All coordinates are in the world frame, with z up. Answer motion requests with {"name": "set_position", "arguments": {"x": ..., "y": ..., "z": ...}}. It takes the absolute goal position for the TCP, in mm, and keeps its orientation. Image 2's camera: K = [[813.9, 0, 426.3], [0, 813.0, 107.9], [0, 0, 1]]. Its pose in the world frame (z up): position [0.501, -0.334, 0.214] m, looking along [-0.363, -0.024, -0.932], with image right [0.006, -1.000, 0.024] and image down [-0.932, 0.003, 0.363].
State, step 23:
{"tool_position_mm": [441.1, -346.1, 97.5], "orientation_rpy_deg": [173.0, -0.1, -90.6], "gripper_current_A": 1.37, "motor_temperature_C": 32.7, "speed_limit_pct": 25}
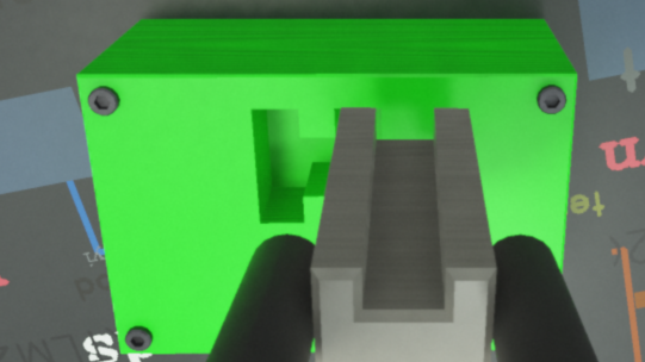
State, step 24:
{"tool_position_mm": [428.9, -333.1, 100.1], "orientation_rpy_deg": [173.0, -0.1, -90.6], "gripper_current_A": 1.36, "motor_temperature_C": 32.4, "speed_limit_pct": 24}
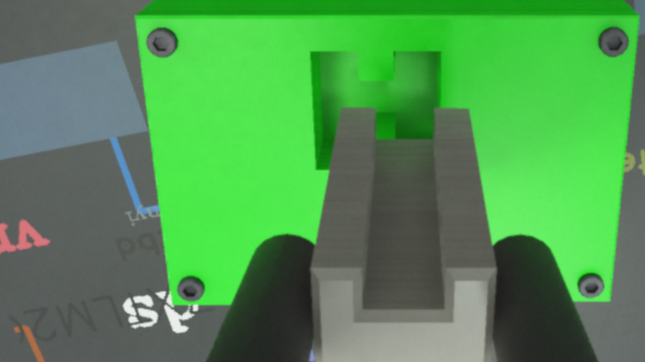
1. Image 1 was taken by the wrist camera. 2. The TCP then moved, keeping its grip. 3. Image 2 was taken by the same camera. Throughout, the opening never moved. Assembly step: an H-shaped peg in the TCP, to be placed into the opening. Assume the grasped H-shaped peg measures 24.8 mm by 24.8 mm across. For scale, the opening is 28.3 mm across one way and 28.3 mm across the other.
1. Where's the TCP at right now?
[428.9, -333.1, 100.1]
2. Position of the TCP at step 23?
[441.1, -346.1, 97.5]
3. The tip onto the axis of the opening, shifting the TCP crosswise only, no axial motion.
{"name": "set_position", "arguments": {"x": 432.1, "y": -326.9, "z": 100.1}}
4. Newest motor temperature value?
32.4 C
